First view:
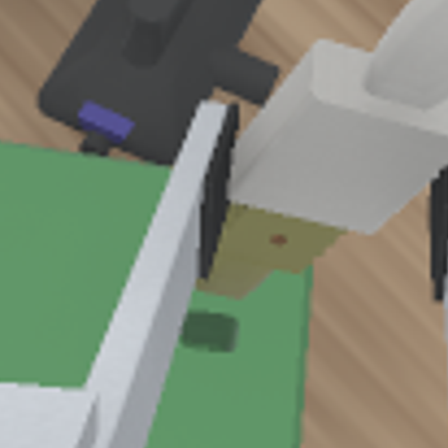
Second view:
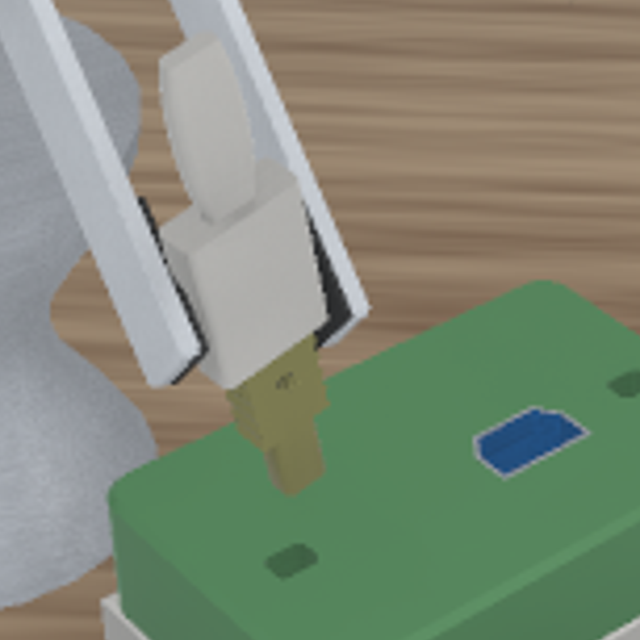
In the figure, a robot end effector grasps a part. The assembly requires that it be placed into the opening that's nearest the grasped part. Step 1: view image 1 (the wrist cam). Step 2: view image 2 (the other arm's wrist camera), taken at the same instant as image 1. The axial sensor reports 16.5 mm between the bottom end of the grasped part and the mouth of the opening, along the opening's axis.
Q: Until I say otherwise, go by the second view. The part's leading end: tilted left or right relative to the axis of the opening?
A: right
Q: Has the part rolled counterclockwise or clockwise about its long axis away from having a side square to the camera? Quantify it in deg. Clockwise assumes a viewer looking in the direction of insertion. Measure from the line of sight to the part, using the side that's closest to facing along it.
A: Hard to tell from this view: probably between 4.0 degrees counterclockwise and 33.0 degrees counterclockwise. A closer look or another angle would help.
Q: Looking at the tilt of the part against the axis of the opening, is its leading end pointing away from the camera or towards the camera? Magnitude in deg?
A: 7.9 degrees away
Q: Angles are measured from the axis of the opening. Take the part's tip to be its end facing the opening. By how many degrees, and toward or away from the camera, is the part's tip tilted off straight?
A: 7.9 degrees, away from the camera.
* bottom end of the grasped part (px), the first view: [220, 276]
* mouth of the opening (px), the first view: [209, 331]
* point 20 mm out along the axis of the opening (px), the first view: [231, 273]
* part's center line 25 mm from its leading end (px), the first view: [299, 194]
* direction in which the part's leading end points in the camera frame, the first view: [-0.41, 0.50, 0.76]
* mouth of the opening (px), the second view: [291, 560]
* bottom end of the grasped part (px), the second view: [298, 476]
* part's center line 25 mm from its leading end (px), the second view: [265, 349]
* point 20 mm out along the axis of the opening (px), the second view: [289, 456]
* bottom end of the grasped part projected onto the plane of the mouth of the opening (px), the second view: [300, 561]
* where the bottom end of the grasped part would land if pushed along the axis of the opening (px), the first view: [203, 324]
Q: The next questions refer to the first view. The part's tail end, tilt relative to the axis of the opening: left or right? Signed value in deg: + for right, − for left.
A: +11.8
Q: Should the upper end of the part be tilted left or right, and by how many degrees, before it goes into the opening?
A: Left, 11.8 degrees
